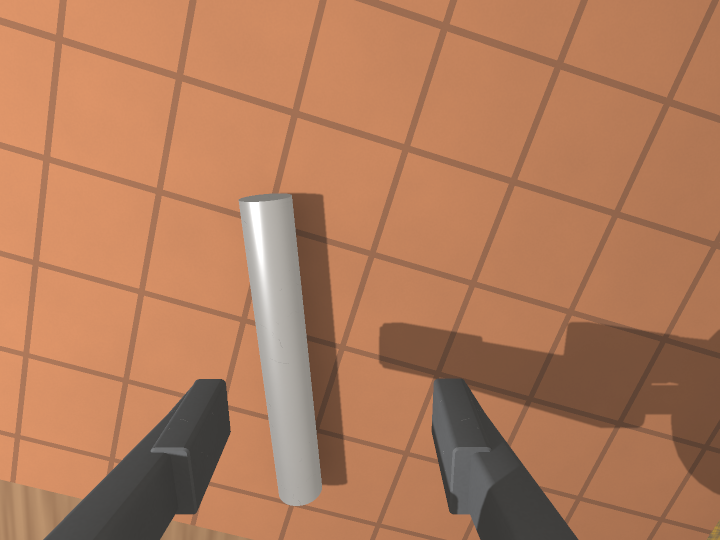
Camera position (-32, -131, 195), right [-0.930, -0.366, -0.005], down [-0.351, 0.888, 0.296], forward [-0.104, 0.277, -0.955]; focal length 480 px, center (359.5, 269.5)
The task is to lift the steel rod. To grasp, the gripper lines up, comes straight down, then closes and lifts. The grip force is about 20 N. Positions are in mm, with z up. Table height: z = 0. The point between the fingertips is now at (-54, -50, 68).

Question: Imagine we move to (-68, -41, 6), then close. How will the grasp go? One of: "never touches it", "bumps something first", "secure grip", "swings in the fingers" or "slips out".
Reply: bumps something first
